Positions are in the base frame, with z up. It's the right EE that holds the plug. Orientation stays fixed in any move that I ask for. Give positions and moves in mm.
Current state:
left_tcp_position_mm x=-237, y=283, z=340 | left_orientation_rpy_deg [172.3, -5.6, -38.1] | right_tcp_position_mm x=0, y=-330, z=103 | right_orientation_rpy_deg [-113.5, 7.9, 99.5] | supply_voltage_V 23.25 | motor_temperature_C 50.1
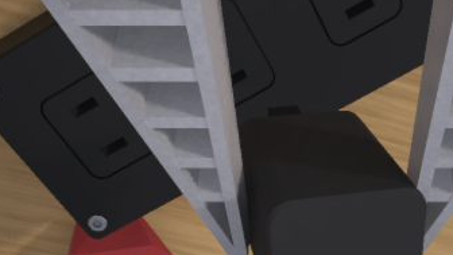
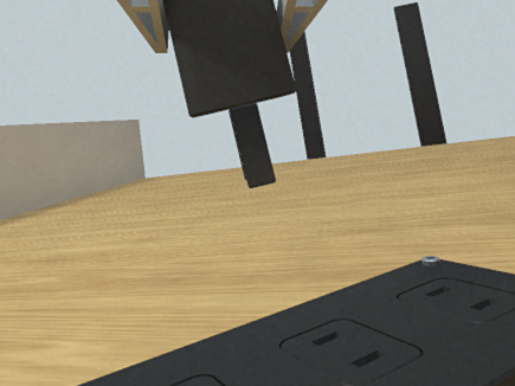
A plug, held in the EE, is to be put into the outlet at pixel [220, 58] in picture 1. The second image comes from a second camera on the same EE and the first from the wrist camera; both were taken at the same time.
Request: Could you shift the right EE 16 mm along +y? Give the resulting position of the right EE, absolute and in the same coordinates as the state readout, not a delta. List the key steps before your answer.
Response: Now at x=0, y=-330, z=103
Move by x=0, y=16, z=0
x: 0 + 0 = 0
y: -330 + 16 = -314
z: 103 + 0 = 103
Answer: x=0, y=-314, z=103
